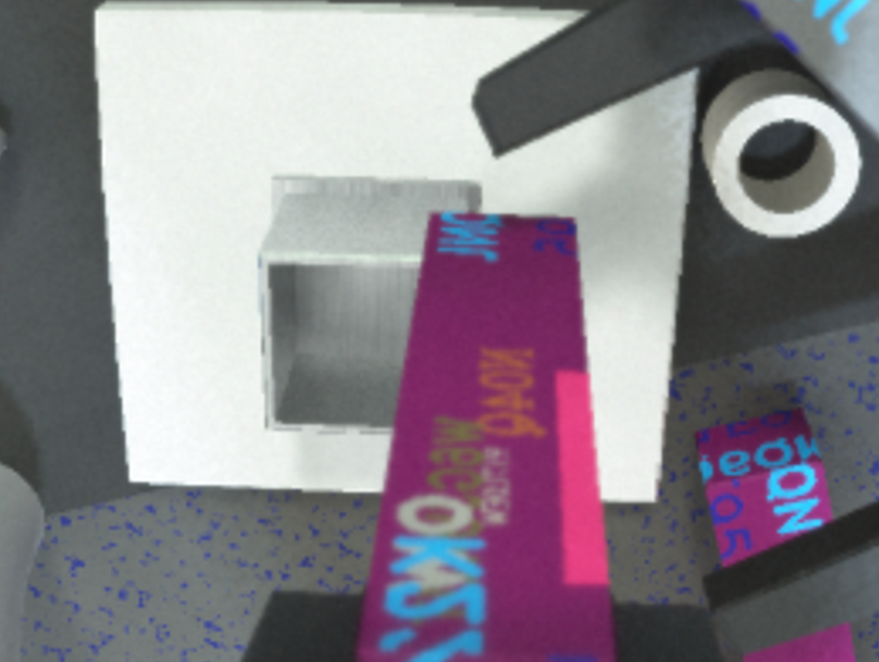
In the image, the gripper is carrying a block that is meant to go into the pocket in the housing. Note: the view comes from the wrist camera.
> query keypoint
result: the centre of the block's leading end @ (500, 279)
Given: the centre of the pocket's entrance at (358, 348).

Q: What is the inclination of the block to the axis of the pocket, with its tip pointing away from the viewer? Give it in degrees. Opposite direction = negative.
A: 0
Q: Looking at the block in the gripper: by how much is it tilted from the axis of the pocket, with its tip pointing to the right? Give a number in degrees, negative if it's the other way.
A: 0
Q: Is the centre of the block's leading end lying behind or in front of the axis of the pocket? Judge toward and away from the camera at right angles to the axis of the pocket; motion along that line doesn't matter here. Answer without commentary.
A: in front
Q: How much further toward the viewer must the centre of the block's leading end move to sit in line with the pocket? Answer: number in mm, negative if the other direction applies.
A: -13
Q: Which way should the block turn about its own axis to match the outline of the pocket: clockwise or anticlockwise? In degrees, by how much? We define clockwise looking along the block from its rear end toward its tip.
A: 0°
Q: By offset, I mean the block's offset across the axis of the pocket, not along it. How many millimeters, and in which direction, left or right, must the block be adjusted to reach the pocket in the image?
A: 17 mm, left
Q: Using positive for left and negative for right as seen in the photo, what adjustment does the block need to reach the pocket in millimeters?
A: +17 mm
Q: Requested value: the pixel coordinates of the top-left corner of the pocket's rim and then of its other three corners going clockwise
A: (268, 263), (449, 268), (446, 429), (274, 423)
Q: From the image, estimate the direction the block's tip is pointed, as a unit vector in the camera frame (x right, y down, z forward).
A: [-0.02, -0.47, 0.88]
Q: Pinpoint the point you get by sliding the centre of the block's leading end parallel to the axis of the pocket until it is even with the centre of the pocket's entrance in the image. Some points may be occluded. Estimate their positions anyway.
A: (500, 278)
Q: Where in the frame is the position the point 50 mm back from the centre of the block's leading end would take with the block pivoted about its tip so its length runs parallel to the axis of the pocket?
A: (492, 479)
